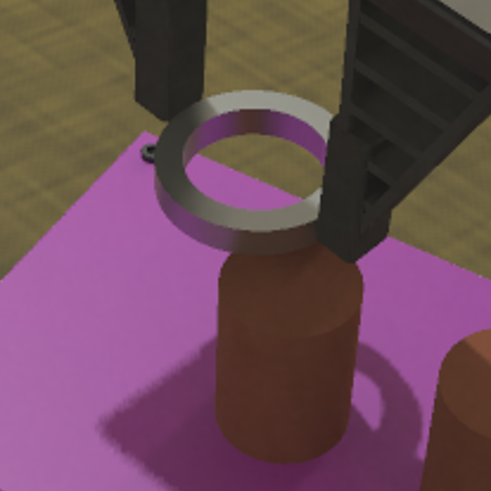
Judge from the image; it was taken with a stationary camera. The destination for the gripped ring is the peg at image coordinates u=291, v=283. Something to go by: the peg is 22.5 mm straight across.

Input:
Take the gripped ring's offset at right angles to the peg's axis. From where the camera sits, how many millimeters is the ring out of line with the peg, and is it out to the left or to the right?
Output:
6.5 mm, to the left

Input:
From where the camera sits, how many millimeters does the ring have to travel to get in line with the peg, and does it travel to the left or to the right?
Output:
6.5 mm, to the right

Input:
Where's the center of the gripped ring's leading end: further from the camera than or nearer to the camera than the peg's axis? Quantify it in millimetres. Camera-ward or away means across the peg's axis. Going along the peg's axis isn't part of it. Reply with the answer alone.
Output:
Further, 19.8 mm

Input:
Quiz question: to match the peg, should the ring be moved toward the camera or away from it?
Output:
Toward it

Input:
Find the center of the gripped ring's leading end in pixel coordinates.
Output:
(255, 183)

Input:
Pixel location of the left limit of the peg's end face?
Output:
(218, 279)

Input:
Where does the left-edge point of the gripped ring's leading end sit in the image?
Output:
(154, 178)

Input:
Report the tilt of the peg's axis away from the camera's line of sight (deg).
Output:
43°

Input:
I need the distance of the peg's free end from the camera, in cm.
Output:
28.3 cm

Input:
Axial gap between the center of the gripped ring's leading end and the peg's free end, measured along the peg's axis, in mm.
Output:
1.8 mm

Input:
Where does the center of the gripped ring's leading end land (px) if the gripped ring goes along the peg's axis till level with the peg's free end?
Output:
(255, 191)

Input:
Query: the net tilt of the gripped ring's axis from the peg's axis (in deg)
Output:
0°
